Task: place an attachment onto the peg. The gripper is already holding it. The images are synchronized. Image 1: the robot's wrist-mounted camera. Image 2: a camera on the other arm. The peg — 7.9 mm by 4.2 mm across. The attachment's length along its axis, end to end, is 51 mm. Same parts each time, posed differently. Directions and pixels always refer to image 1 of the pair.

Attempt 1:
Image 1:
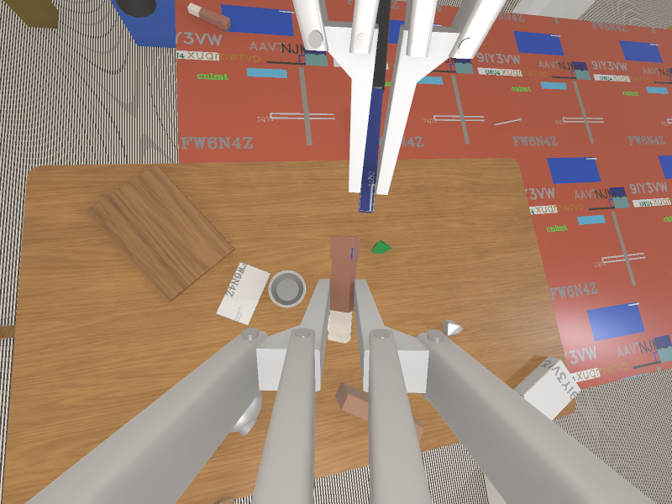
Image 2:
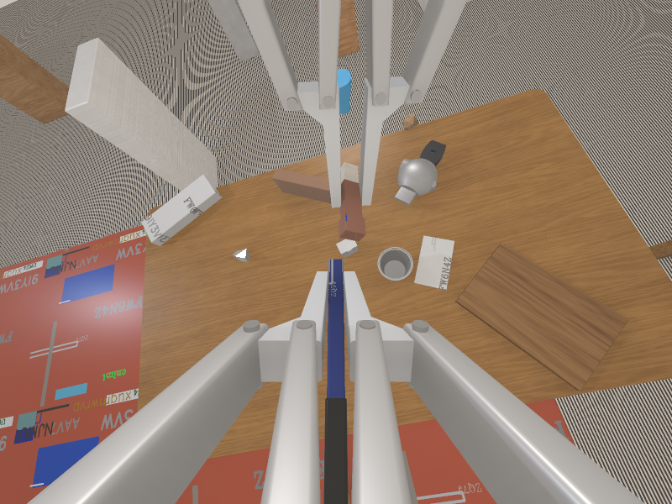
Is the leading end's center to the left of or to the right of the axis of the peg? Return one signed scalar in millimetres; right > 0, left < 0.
-9

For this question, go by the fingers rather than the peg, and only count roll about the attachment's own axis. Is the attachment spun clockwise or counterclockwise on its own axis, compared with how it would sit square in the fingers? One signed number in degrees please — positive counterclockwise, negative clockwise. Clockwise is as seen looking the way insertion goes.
24

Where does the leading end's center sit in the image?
(345, 236)

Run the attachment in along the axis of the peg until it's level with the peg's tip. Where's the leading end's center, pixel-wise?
(348, 209)

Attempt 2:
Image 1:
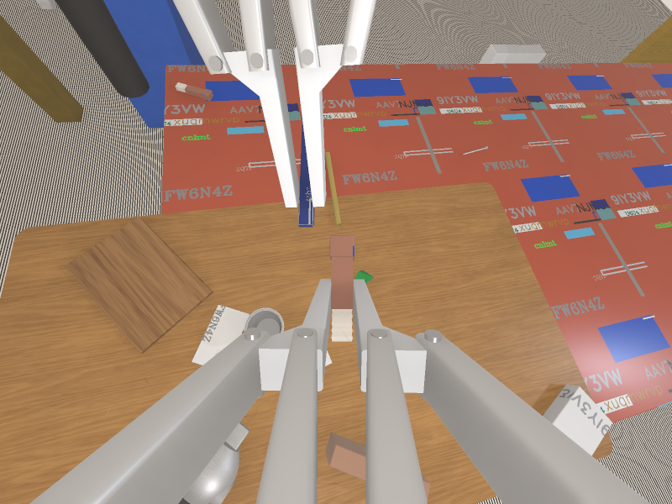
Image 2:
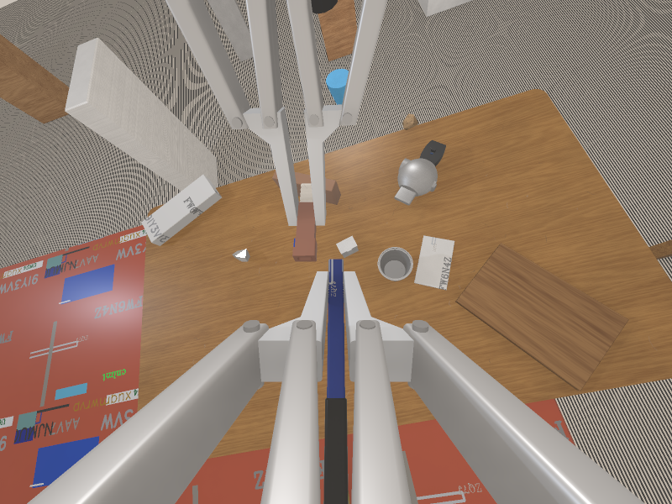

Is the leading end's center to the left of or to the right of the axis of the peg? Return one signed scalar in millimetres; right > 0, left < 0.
19

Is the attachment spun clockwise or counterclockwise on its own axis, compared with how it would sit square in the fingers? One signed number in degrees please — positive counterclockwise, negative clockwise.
0

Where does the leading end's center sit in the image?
(342, 237)

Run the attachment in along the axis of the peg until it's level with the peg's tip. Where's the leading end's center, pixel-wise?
(342, 230)

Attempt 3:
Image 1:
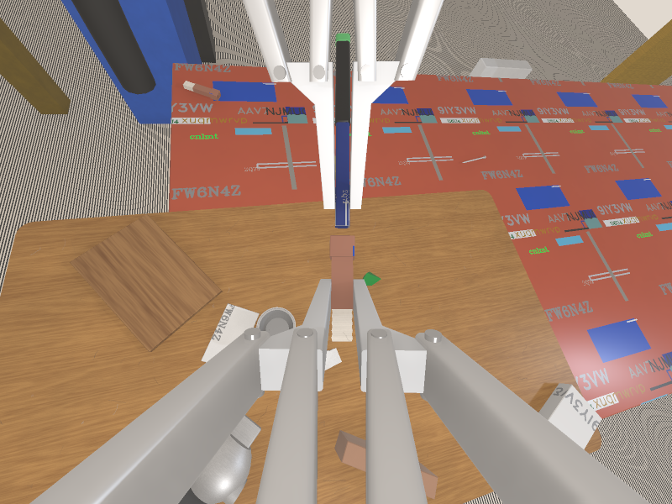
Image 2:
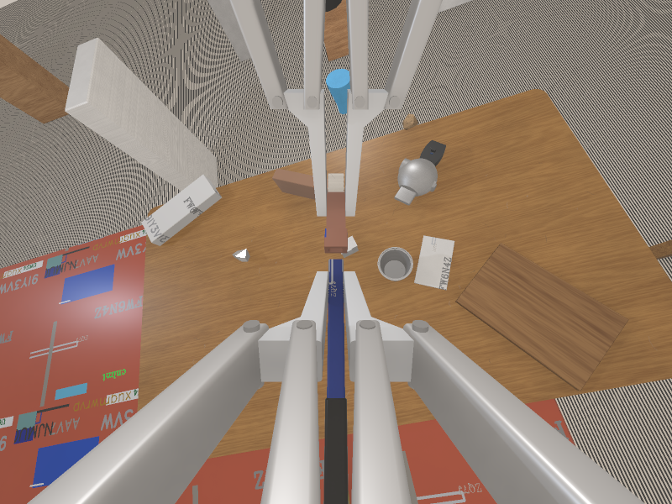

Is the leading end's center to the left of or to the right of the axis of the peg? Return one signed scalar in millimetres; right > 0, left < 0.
0

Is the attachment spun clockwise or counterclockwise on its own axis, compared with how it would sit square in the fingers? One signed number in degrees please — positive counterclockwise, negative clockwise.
0

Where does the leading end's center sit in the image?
(342, 237)

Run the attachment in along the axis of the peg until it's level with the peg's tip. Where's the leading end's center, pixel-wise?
(342, 226)

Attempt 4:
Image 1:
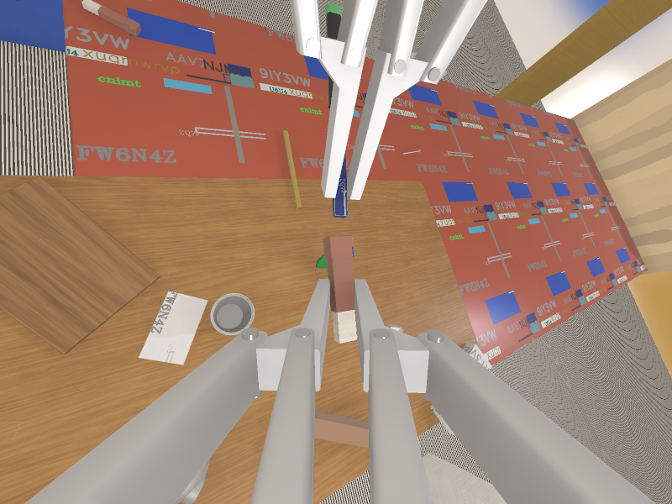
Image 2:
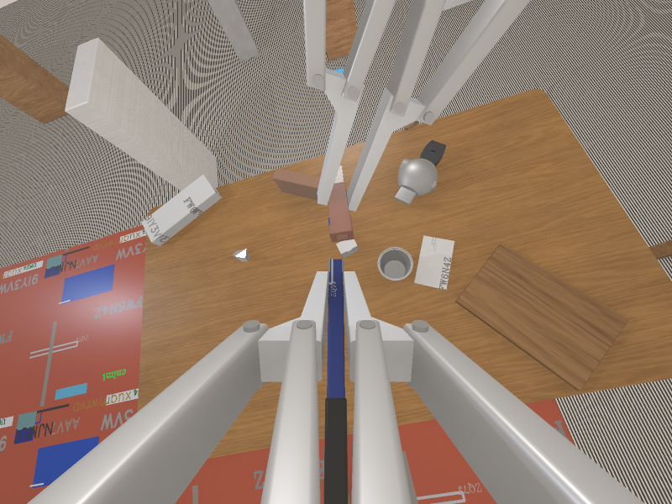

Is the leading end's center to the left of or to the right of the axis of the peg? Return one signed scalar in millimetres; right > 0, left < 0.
-2

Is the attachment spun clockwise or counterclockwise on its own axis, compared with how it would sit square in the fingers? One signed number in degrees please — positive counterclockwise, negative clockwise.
-27

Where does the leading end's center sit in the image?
(337, 236)

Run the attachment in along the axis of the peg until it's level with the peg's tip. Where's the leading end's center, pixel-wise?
(336, 213)
